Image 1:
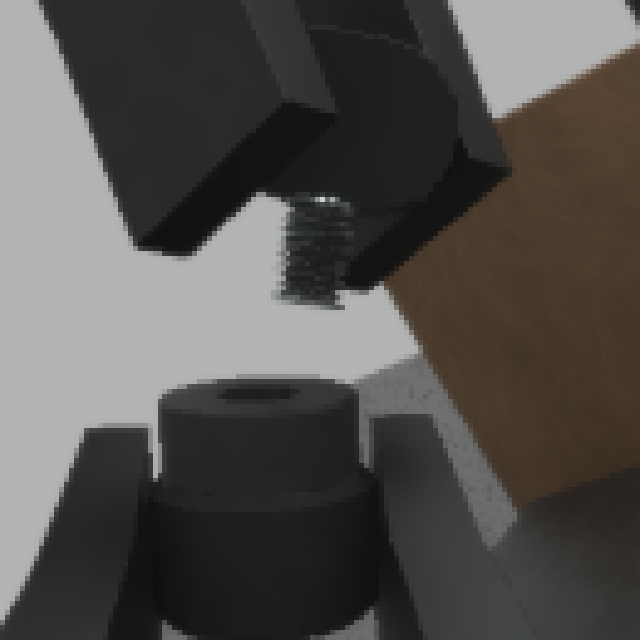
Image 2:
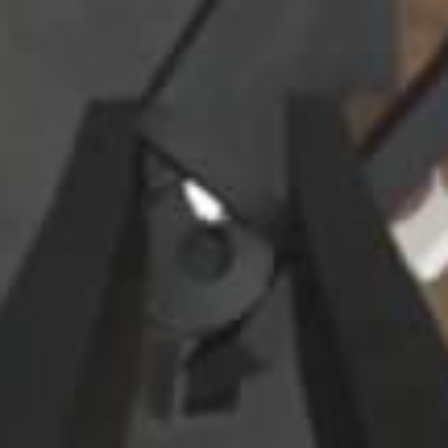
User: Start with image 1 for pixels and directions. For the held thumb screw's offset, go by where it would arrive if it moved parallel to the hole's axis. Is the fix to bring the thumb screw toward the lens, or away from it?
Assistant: Away from the lens, 5.6 mm.
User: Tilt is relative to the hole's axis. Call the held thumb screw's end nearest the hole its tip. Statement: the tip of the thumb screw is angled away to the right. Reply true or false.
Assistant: false
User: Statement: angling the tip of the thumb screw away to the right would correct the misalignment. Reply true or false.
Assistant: true
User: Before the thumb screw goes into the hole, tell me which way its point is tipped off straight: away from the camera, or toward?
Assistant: Toward
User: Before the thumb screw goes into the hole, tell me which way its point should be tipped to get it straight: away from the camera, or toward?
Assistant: Away
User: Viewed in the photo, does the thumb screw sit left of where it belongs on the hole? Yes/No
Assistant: No
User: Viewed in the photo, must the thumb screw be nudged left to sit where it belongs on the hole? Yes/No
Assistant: Yes
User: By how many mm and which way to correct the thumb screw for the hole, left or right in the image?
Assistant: 5.4 mm left
